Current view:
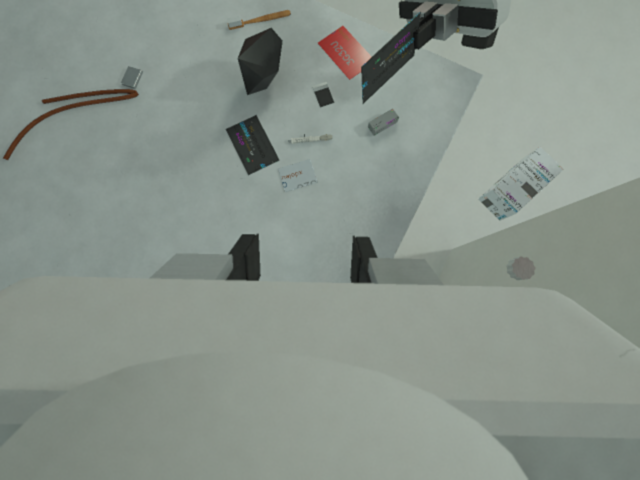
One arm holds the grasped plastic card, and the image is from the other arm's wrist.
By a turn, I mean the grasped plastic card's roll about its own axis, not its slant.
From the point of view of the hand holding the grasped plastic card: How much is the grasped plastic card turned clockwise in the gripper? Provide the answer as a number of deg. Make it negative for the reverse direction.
-17.7

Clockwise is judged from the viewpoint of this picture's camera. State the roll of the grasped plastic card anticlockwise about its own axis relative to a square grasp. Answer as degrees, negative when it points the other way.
-17.7

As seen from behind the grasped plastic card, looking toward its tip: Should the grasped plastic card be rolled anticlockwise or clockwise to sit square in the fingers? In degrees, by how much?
Clockwise, 17.7°
